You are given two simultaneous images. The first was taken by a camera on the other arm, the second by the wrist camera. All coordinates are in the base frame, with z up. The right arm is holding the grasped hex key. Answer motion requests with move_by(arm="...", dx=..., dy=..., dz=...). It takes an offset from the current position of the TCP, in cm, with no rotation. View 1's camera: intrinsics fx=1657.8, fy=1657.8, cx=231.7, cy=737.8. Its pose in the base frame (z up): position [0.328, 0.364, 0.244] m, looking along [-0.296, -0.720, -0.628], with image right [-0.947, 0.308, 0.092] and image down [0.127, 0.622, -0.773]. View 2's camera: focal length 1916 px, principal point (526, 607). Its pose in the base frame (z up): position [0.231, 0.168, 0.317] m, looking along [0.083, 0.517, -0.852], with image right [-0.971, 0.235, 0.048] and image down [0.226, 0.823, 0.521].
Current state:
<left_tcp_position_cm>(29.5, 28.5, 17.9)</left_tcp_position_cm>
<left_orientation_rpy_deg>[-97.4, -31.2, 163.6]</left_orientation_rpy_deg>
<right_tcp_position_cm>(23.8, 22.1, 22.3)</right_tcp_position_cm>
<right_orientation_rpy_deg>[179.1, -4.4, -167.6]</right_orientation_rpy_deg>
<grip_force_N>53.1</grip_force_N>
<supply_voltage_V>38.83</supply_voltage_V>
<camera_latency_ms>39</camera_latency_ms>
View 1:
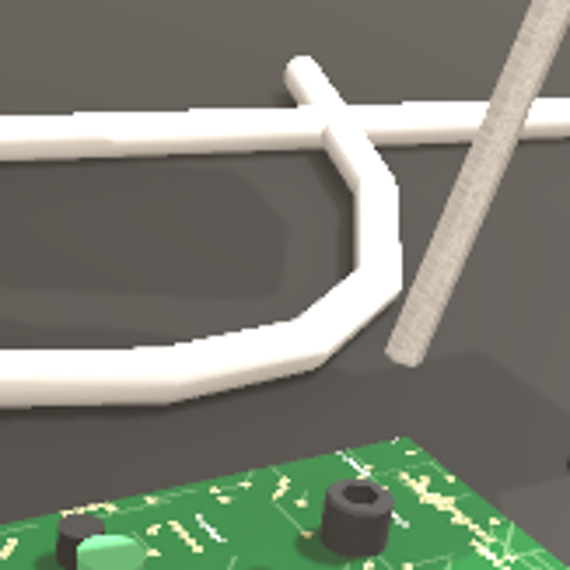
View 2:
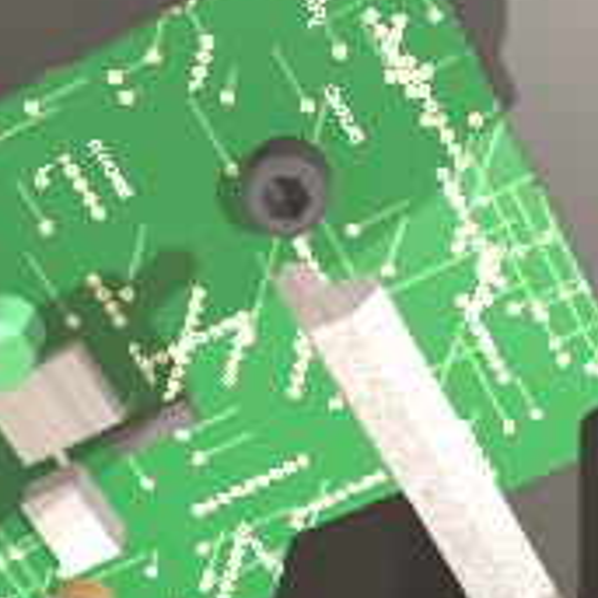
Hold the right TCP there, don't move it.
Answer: move_by(arm="right", dx=0.0, dy=0.0, dz=0.0)
